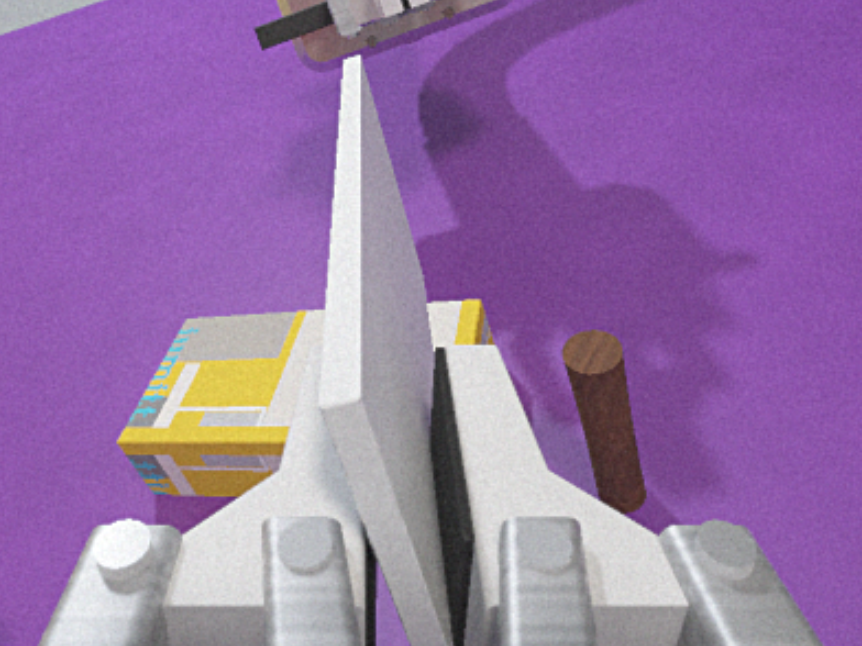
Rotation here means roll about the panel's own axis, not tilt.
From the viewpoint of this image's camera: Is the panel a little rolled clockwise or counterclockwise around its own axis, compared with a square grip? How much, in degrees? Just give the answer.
counterclockwise, 16 degrees
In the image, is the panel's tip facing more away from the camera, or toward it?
away
